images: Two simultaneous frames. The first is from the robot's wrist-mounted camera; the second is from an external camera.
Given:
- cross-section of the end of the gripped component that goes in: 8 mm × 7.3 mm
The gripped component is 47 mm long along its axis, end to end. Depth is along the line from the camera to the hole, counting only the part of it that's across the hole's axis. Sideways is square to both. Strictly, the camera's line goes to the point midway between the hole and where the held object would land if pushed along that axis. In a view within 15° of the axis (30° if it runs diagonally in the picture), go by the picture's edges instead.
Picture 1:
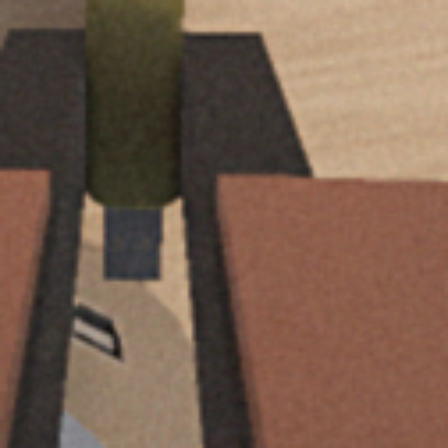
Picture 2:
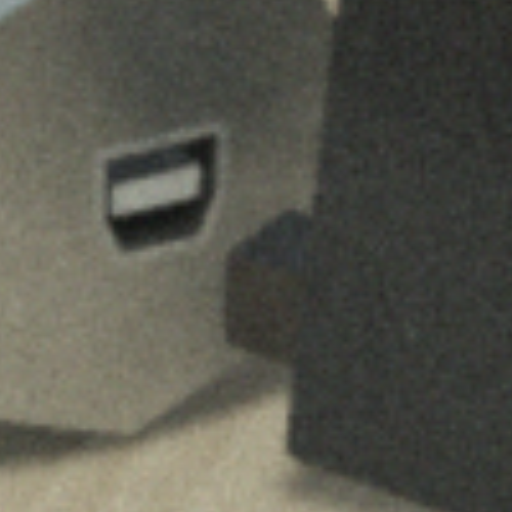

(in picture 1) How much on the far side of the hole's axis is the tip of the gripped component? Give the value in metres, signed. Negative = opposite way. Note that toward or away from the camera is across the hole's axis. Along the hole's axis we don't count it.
0.0003
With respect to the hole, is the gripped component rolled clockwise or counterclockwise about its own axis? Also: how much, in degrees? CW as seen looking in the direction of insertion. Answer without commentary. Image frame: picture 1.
7 degrees clockwise
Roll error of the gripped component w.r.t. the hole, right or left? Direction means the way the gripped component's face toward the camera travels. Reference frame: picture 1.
Left
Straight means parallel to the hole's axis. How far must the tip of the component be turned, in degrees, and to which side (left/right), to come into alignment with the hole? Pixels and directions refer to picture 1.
30 degrees, left
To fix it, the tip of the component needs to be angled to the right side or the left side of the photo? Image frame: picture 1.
It needs to be angled to the left side.
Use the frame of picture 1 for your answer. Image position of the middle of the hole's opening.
(96, 329)
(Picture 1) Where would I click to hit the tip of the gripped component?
(132, 264)
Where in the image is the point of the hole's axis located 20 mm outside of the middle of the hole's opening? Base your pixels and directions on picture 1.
(177, 221)
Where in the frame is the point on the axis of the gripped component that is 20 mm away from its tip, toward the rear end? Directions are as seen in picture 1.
(133, 131)
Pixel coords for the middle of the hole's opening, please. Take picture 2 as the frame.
(160, 196)
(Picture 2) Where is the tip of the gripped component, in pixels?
(250, 278)
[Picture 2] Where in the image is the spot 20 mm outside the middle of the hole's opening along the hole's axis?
(304, 340)
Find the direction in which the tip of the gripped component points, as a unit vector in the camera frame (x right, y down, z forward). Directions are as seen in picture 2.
[-0.88, -0.32, 0.36]
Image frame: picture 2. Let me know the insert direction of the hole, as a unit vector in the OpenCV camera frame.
[-0.47, -0.52, 0.72]
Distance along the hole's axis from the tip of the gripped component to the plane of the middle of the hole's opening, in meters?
0.0107 m
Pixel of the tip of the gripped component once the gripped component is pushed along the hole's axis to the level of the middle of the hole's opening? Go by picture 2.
(175, 203)
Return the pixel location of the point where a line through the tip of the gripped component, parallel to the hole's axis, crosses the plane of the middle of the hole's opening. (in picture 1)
(90, 321)
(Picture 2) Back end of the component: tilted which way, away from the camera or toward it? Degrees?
Away from the camera, 24°
